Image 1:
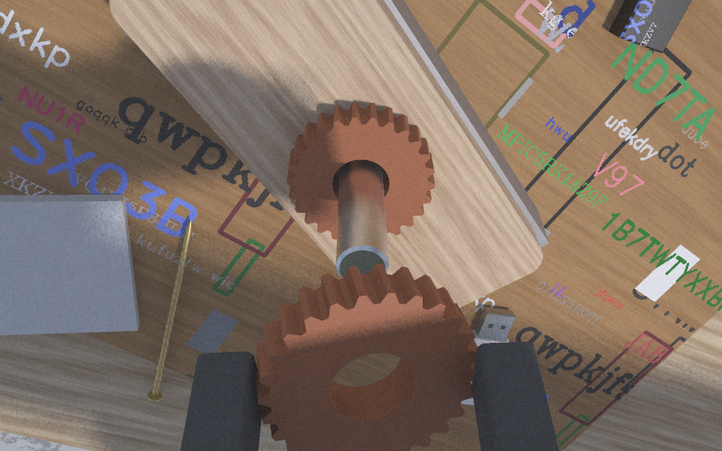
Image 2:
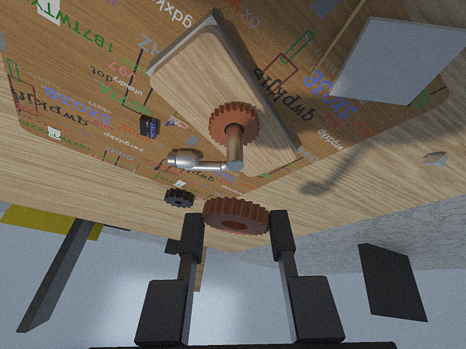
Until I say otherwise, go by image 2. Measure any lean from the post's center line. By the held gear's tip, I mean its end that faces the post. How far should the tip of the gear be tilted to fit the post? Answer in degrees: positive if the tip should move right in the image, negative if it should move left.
-11°
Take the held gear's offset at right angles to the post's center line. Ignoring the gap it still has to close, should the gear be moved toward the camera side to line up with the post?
Yes
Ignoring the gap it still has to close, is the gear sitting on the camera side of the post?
No
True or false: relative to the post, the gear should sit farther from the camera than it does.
False
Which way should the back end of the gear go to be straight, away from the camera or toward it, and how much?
Toward the camera, 6 degrees.
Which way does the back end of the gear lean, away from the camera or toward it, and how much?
Away from the camera, 6 degrees.
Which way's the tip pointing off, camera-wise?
Toward the camera.
